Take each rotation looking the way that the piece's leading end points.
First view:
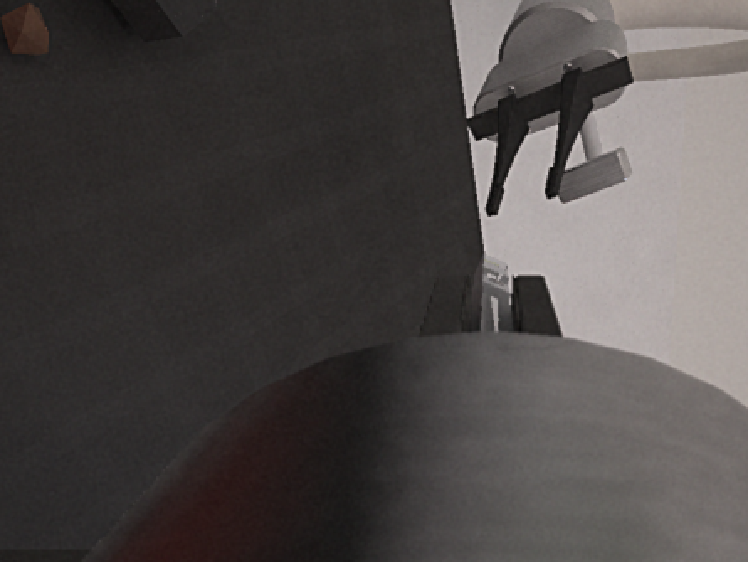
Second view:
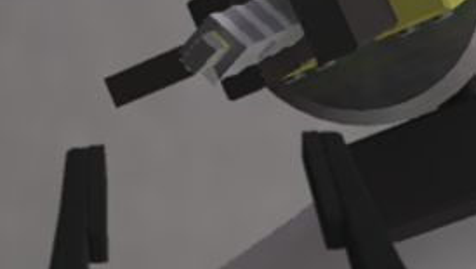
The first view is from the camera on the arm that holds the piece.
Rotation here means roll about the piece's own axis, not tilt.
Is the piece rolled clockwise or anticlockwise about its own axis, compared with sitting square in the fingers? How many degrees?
24.9° clockwise
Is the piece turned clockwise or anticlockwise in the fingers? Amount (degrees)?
24.9° clockwise
